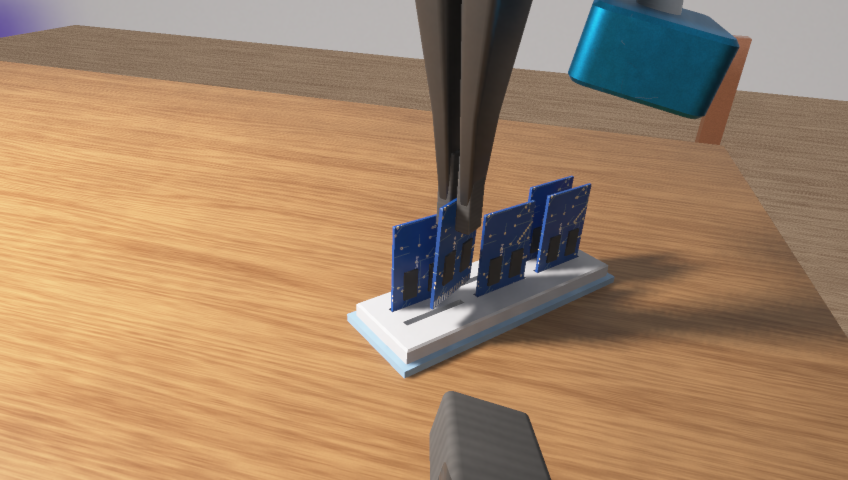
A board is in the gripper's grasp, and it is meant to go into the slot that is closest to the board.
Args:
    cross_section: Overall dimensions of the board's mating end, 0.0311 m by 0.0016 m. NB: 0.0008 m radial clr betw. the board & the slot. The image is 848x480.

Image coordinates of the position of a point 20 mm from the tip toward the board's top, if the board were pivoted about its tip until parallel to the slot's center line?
(453, 254)
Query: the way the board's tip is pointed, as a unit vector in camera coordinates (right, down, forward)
[-0.07, 0.86, 0.50]
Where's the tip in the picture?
(450, 293)
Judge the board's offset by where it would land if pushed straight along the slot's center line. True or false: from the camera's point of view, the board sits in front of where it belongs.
False
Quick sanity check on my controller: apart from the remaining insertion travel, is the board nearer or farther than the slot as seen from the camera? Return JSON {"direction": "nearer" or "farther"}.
{"direction": "farther"}
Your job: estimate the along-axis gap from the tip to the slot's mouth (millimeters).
10 mm
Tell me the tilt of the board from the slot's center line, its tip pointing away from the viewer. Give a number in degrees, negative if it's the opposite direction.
1
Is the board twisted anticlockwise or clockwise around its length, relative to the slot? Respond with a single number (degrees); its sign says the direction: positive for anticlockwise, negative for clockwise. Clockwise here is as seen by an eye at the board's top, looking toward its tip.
19
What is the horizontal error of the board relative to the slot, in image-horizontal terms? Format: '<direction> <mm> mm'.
right 7 mm
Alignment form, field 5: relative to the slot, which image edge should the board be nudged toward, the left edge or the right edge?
Left edge
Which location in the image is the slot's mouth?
(434, 312)
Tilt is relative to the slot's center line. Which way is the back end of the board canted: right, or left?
It's canted right.
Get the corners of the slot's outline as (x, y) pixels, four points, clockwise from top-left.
(402, 321), (459, 299), (464, 302), (406, 325)
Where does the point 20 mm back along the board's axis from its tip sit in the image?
(455, 255)
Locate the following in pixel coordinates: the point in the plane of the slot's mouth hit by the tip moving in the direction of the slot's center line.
(449, 310)
